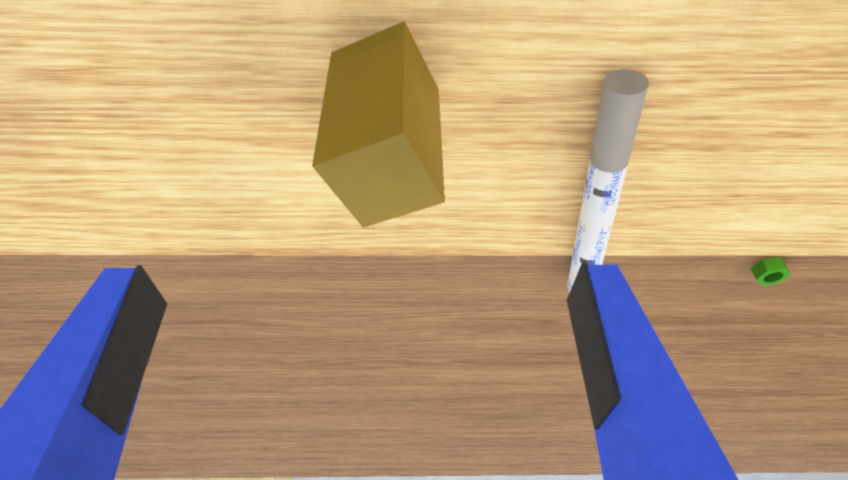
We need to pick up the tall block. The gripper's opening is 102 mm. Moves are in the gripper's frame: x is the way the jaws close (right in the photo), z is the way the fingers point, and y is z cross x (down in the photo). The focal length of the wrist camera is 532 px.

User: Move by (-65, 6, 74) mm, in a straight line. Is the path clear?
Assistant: No

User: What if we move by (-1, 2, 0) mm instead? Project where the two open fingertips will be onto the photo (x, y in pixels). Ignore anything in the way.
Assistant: (155, 289) and (568, 286)

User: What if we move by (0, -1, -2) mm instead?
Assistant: (151, 289) and (575, 285)

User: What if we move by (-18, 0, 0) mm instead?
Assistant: (81, 285) and (501, 282)

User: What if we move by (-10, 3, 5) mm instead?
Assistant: (128, 274) and (529, 271)

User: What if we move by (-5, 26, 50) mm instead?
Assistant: (214, 205) and (513, 204)

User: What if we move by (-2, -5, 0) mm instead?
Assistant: (140, 272) and (571, 269)

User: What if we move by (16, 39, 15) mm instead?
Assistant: (268, 314) and (587, 311)
